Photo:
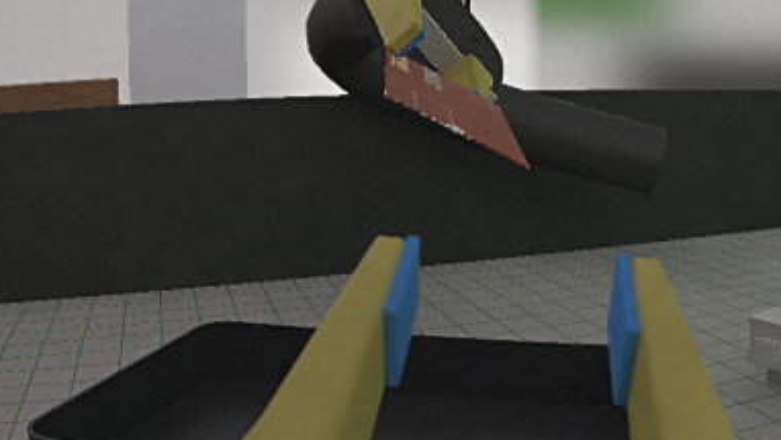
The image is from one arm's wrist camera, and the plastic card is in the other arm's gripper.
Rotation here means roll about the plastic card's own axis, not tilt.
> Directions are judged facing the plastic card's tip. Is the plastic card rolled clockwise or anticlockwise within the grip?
anticlockwise
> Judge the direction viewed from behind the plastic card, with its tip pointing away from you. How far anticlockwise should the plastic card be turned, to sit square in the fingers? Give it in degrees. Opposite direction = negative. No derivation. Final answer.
22
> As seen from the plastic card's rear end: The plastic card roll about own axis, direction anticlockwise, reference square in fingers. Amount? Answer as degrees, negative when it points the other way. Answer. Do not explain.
-22
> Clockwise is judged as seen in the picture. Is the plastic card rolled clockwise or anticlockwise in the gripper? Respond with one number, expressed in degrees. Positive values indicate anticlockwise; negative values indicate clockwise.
22
